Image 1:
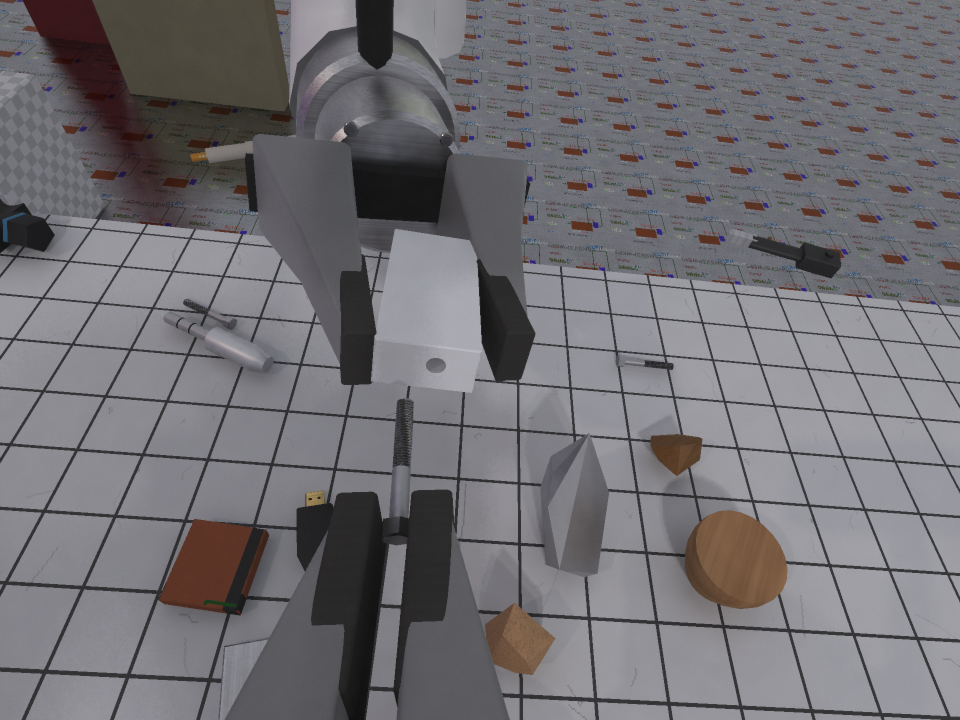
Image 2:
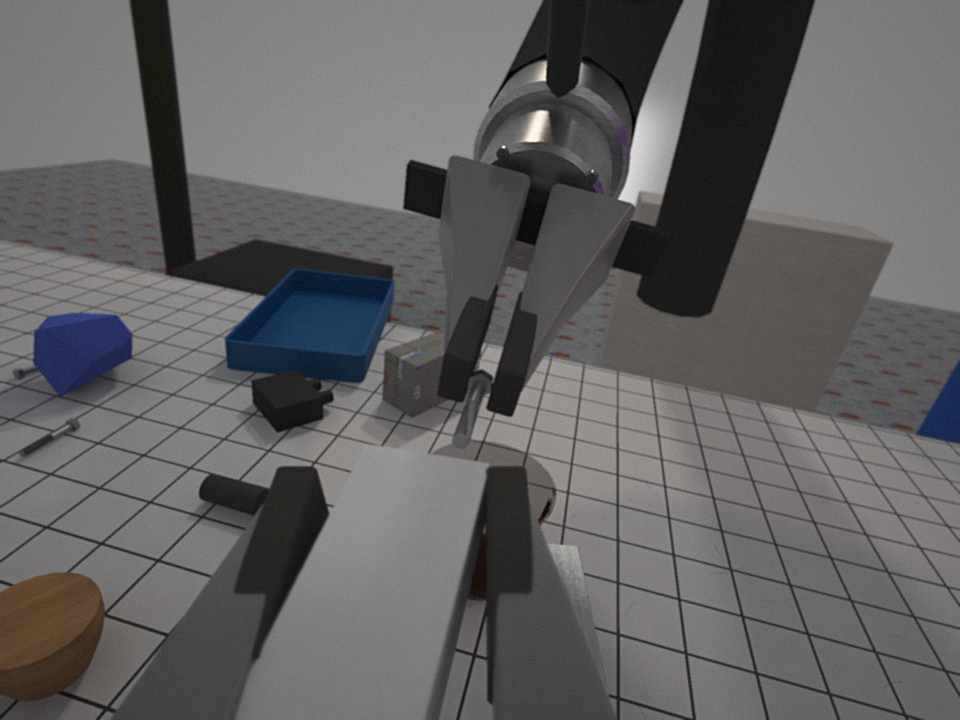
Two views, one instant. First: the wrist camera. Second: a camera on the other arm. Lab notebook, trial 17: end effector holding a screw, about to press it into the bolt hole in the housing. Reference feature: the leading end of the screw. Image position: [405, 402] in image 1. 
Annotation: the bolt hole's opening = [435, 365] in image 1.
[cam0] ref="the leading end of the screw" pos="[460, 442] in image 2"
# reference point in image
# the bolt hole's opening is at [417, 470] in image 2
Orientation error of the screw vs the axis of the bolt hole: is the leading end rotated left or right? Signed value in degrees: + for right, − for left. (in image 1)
-2
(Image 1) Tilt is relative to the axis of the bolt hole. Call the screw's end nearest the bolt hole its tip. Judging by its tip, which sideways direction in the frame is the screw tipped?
Left
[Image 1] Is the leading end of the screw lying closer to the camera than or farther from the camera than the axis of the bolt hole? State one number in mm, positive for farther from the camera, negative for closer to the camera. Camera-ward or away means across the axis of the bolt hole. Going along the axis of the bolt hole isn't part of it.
1.8
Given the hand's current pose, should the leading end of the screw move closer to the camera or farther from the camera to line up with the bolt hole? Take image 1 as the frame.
Closer
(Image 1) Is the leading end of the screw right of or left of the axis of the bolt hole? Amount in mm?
Left, 6.5 mm
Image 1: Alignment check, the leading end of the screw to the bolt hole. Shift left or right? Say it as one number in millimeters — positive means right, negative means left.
6.5
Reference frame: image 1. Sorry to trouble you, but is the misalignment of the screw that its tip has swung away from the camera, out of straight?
No
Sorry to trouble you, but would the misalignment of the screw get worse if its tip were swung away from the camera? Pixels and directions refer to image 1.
No
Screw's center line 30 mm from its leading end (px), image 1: [397, 532]
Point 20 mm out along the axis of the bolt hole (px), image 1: [433, 426]
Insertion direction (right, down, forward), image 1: [-0.03, -0.65, 0.76]
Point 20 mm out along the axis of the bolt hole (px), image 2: [442, 405]
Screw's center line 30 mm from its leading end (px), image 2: [480, 382]
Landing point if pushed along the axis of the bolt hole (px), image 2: [447, 481]
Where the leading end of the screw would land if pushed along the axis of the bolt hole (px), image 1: [408, 369]
